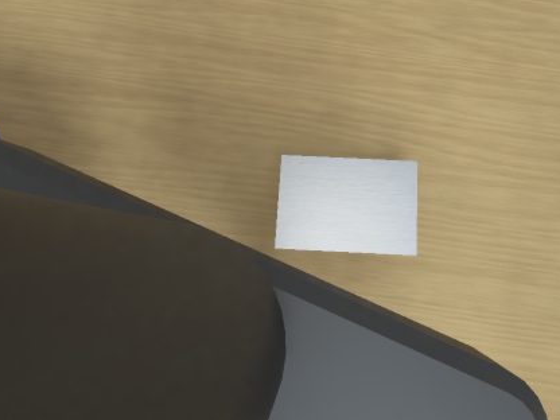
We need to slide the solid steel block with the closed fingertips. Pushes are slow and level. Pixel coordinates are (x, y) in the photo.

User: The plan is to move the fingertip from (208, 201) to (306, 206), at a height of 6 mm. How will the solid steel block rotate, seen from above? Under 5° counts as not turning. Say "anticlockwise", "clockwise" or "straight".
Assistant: straight

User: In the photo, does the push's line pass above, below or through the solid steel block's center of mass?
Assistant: Through it

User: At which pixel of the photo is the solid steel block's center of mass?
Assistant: (346, 206)

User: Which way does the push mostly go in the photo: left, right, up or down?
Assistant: right
